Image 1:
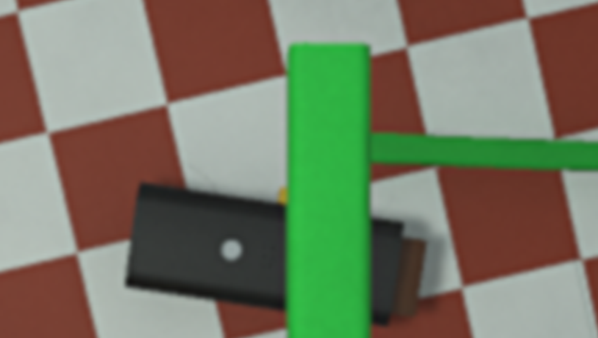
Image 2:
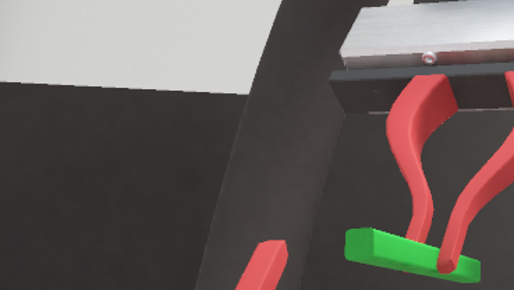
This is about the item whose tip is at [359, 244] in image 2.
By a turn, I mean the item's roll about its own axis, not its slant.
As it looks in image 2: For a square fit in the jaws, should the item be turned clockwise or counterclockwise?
Clockwise
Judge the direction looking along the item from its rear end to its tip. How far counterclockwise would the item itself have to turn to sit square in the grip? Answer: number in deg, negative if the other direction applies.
5
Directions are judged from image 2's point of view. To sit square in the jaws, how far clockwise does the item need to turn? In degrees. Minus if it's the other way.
5
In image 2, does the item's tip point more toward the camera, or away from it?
Toward
